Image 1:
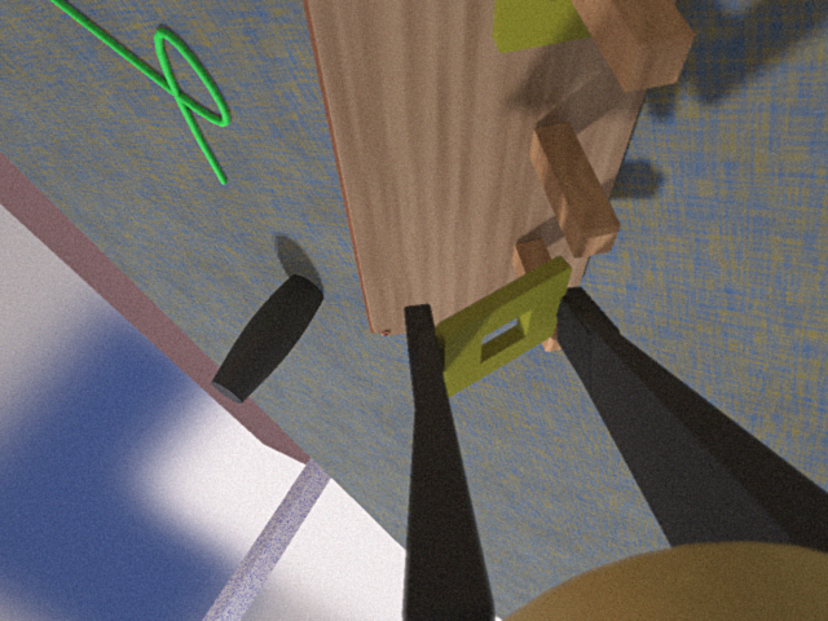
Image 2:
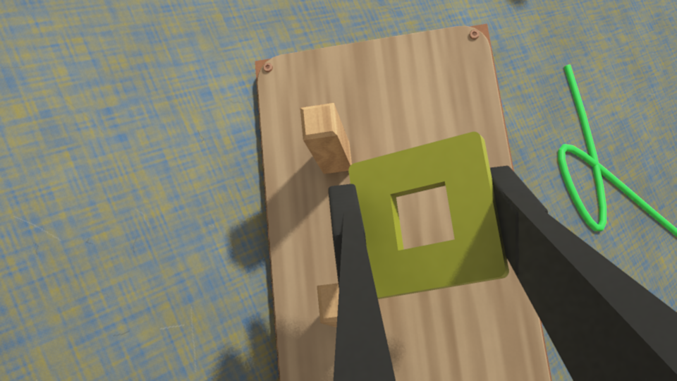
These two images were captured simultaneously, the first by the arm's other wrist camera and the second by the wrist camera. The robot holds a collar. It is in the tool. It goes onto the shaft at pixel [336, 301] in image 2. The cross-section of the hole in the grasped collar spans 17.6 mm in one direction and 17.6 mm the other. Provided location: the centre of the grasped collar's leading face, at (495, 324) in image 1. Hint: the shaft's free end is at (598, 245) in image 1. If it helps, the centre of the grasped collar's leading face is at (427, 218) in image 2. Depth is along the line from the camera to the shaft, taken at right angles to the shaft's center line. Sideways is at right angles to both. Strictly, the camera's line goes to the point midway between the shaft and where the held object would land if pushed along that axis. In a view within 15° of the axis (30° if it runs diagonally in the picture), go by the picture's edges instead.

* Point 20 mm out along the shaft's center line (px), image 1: (625, 303)
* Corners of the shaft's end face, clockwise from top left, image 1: (586, 239), (617, 232), (610, 251), (580, 257)
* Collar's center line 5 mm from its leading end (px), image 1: (504, 336)
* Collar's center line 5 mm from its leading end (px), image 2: (421, 216)
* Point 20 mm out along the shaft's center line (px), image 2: (326, 296)
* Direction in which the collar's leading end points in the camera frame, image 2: [0.45, 0.19, 0.87]
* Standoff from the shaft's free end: 7.1 mm
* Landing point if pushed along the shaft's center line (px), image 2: (427, 223)
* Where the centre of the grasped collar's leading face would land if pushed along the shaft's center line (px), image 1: (489, 305)
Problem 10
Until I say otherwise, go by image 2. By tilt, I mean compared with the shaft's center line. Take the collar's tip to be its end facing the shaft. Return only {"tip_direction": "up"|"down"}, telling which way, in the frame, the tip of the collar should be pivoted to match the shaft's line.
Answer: {"tip_direction": "down"}
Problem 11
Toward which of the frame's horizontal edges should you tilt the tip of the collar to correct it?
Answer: Toward the bottom edge
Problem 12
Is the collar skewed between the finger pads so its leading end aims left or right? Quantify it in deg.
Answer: Right, 25.3°
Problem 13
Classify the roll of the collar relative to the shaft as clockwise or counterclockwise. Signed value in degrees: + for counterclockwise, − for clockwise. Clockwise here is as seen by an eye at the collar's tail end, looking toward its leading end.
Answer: +1.0
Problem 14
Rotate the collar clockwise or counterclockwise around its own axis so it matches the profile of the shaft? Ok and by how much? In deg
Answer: Clockwise, 1.0°
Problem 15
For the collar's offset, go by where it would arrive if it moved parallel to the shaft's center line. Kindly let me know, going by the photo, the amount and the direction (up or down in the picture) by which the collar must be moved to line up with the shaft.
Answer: Down, 24.1 mm
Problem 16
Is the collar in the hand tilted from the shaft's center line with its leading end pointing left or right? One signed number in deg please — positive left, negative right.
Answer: -18.4
